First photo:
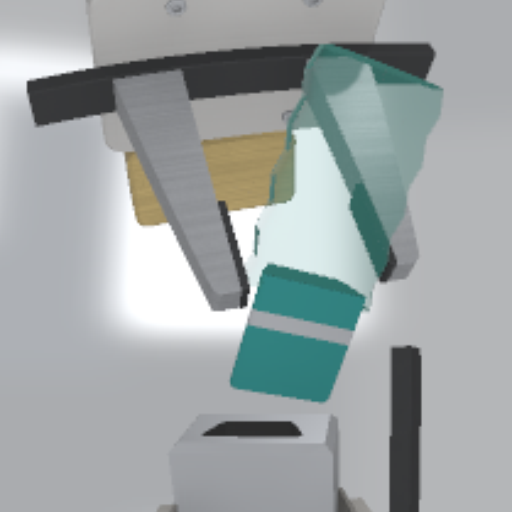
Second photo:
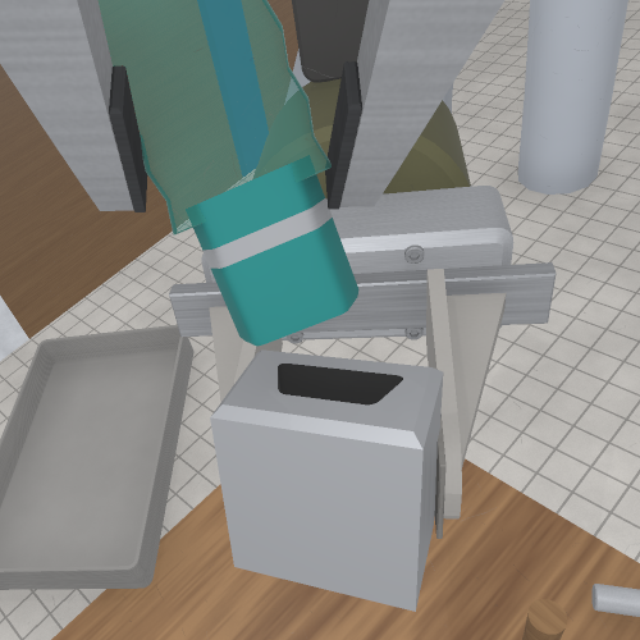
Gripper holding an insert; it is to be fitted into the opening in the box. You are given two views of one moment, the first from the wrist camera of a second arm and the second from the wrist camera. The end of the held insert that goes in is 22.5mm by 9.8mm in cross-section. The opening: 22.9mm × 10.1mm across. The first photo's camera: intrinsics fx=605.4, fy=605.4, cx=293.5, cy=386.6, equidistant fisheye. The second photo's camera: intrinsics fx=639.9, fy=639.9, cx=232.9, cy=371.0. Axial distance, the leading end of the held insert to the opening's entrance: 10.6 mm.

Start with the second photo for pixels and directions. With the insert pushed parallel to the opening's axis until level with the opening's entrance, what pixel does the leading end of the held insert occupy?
[304, 375]

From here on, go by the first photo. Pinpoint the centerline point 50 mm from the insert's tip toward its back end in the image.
[350, 161]

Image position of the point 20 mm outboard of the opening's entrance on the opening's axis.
[248, 342]

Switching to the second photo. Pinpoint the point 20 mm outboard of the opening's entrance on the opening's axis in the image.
[328, 277]

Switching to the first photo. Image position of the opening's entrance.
[254, 428]

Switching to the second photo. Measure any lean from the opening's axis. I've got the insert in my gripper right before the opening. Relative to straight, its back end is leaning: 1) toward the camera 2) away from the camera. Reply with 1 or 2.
2

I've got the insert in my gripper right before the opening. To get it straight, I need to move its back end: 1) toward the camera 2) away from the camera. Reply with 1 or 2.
1

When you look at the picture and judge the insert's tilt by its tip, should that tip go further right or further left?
The tip should go further left.

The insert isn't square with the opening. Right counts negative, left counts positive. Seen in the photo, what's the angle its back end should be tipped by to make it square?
-18°

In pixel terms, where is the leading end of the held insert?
[300, 323]

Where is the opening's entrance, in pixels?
[332, 383]

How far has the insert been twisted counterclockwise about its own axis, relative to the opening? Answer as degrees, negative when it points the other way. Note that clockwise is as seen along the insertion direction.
22

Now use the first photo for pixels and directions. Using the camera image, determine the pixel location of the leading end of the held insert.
[275, 385]

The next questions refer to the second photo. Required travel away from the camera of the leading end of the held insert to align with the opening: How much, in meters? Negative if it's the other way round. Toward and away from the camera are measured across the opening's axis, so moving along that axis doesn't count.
-0.0031

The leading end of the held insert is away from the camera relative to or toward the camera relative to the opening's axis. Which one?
away

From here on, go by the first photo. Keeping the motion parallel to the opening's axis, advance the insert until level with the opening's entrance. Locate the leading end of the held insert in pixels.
[277, 431]

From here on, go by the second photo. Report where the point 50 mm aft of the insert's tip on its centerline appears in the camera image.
[181, 24]

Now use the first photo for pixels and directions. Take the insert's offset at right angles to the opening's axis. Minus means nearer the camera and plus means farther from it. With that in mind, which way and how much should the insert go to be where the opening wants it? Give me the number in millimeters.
+2.5 mm

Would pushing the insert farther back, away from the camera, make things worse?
No

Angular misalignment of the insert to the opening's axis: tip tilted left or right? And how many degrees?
left, 19°
